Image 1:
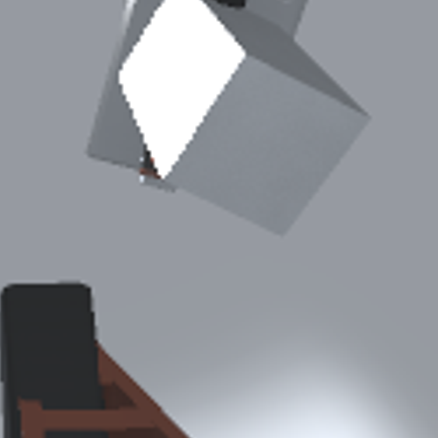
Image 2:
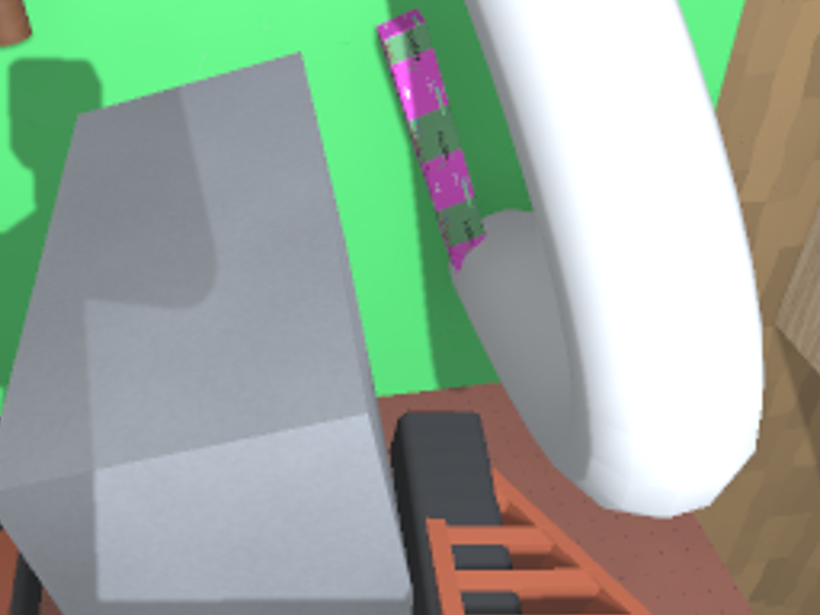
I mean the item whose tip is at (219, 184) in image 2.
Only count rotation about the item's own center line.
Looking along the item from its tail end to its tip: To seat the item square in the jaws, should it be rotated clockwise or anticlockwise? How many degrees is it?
16° clockwise
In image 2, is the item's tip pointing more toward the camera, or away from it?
Away
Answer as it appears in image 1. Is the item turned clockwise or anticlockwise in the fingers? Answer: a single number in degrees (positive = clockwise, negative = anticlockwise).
16
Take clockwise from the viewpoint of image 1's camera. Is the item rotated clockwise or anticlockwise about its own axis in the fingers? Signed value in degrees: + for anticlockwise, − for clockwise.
-16
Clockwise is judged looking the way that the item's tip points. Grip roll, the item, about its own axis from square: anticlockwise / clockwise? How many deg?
16° anticlockwise
